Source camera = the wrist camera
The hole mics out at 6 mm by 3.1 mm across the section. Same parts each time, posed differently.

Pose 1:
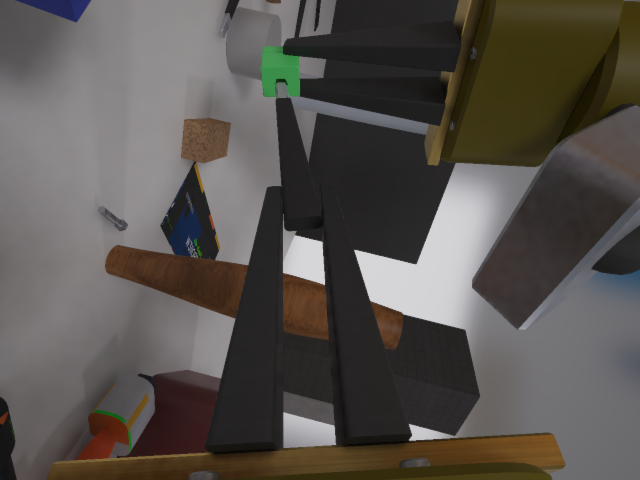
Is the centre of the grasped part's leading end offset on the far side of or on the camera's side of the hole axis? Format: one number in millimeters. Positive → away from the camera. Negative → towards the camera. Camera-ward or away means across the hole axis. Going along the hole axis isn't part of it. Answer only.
-3
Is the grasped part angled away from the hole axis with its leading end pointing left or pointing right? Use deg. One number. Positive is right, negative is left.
-5.2
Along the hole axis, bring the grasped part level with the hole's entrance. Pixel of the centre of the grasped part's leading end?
(280, 75)
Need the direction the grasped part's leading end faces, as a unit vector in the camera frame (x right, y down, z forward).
[-0.15, -0.74, 0.66]

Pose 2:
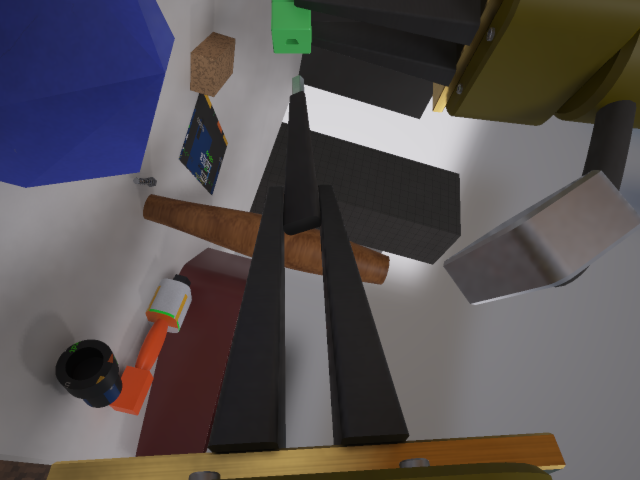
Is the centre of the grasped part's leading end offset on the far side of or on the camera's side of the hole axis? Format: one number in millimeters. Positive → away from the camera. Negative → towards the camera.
0
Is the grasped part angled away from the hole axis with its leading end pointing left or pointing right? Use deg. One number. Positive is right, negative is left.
-0.5
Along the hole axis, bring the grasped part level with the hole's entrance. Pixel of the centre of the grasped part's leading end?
(296, 41)
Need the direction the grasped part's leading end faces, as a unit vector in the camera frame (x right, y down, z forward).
[-0.06, -0.77, 0.64]

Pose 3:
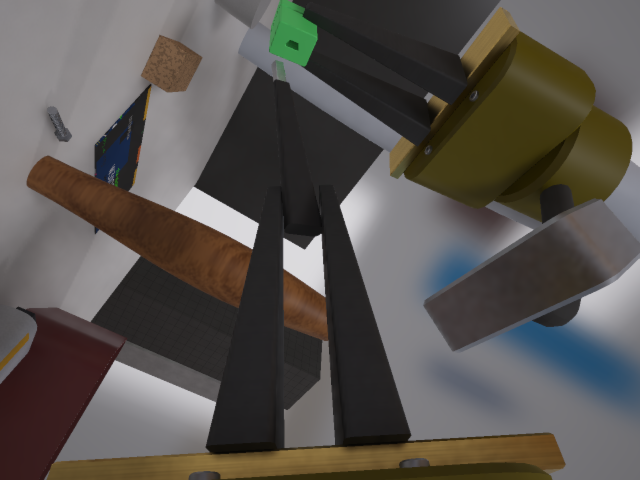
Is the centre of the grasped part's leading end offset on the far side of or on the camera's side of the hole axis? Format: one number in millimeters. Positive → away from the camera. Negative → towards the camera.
3
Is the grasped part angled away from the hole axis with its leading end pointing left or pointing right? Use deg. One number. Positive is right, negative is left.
-6.9
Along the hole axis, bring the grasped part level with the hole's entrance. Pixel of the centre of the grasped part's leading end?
(279, 50)
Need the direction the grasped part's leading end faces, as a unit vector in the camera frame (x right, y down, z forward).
[-0.15, -0.83, 0.54]

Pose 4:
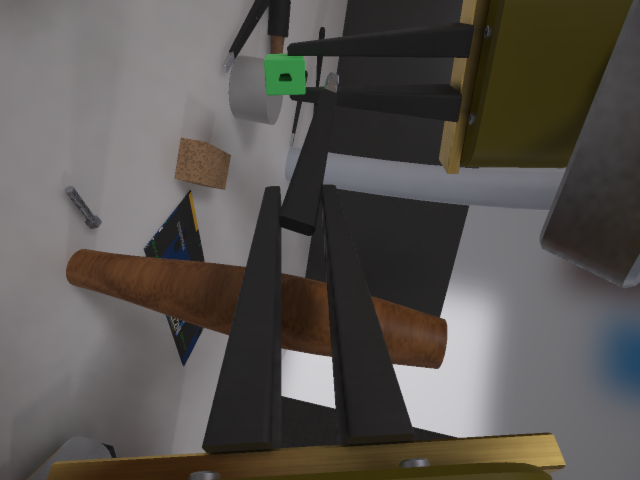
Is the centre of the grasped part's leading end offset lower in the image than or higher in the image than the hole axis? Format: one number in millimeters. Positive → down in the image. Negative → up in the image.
-1
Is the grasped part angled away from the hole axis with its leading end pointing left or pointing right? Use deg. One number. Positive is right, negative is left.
12.9
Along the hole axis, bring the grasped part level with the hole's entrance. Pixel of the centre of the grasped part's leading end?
(333, 75)
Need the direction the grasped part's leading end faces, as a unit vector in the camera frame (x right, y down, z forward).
[0.15, -0.78, 0.61]
